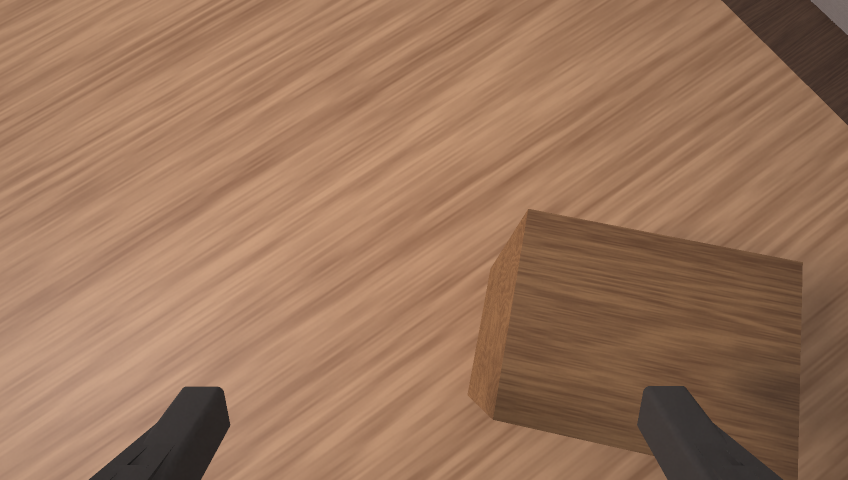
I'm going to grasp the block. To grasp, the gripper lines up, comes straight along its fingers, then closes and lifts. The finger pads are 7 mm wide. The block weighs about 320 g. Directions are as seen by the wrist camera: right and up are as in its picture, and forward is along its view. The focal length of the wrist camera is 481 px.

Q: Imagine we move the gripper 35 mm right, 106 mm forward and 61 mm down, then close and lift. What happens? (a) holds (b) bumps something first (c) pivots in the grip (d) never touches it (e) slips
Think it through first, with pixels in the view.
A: Open fingertips: (418, 465) and (609, 465)
Their height above the table: 29 mm
Way in: clear.
Between the pads: nothing. They close 14 mm to the side of it.
Answer: d

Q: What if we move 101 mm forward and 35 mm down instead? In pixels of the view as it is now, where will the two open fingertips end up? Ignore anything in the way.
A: (330, 406) and (525, 405)

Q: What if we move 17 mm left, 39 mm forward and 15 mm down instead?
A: (224, 412) and (511, 412)
